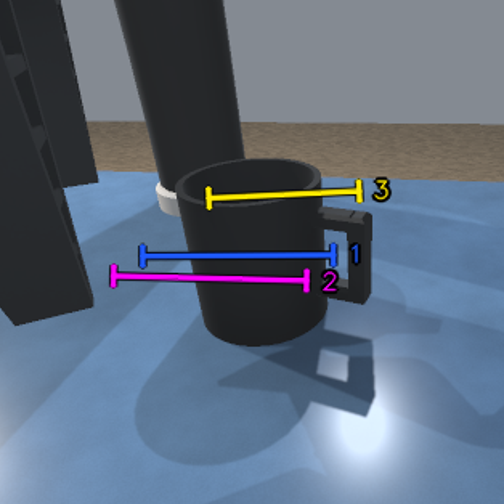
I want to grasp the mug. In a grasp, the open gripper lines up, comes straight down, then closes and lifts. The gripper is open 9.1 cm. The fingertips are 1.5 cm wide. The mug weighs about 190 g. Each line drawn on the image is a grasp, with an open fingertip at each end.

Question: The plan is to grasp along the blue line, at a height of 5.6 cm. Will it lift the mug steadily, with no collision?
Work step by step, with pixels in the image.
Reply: Open fingertips: (142, 256) and (333, 254)
Way in: clear.
The fingers overlap it by 2.4 cm from their tips.
They meet a corner or a slope.
That's too steep for friction to hold.
Answer: No.
